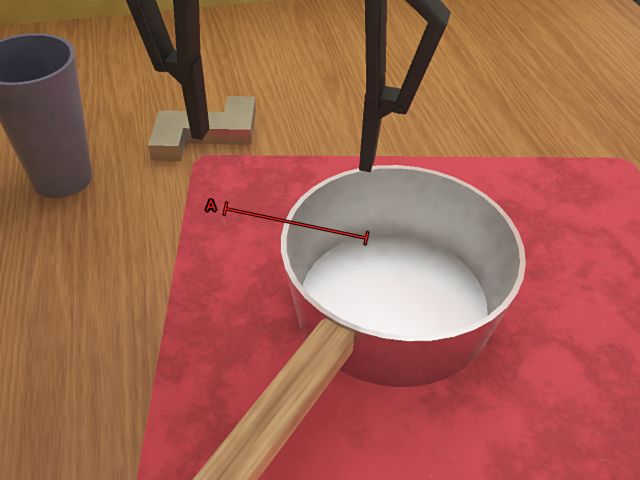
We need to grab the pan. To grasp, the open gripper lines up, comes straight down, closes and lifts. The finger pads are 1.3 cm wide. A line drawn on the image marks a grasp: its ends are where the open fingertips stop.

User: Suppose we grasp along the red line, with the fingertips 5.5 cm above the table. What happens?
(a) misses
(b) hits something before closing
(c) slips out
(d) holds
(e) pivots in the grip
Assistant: e

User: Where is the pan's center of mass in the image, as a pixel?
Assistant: [390, 289]
